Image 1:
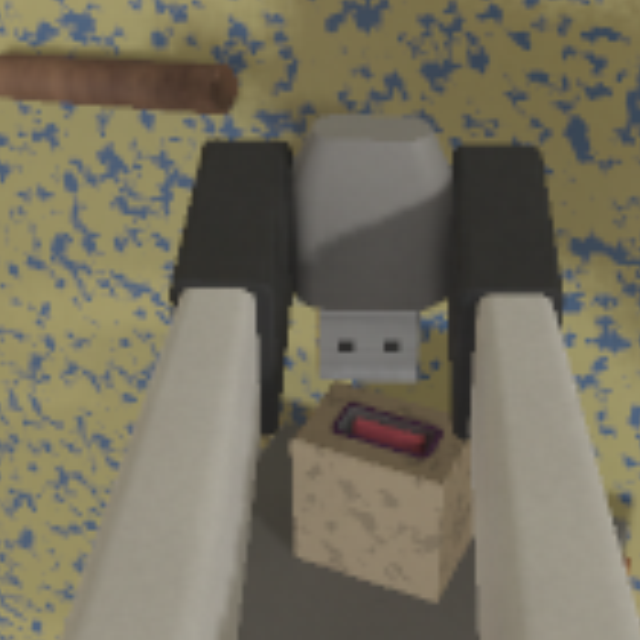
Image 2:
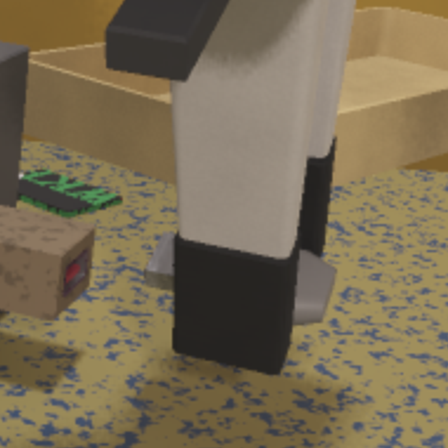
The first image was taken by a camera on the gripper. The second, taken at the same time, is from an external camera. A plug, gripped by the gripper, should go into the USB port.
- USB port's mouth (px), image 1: (387, 430)
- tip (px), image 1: (368, 370)
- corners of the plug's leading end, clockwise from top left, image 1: (320, 357), (417, 359), (418, 383), (318, 380)
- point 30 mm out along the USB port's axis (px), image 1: (391, 246)
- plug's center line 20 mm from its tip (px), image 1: (370, 237)
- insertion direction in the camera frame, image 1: [-0.03, 0.90, 0.43]
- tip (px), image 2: (153, 258)
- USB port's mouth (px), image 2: (75, 272)
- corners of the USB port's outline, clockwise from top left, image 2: (66, 270), (87, 251), (85, 274), (64, 293)
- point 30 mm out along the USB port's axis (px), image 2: (221, 303)
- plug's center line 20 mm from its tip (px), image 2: (253, 279)
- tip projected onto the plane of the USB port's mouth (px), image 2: (79, 242)
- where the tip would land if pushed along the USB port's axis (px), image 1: (367, 460)

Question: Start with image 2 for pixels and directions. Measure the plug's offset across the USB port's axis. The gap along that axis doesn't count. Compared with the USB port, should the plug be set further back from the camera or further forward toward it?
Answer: Further back

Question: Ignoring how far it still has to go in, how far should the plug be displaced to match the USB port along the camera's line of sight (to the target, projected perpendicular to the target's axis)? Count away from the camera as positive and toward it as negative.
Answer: +2.3 mm

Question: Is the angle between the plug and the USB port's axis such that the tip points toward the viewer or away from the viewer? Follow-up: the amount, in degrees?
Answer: 0°

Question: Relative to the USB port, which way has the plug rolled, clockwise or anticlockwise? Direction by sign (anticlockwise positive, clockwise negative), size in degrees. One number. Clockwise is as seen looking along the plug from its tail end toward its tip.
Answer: 22

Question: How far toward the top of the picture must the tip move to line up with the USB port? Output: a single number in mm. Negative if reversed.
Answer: -5.9

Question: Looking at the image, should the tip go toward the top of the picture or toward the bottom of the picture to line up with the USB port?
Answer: down

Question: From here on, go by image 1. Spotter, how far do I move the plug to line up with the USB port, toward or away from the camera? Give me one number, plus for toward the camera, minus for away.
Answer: -5.8 mm
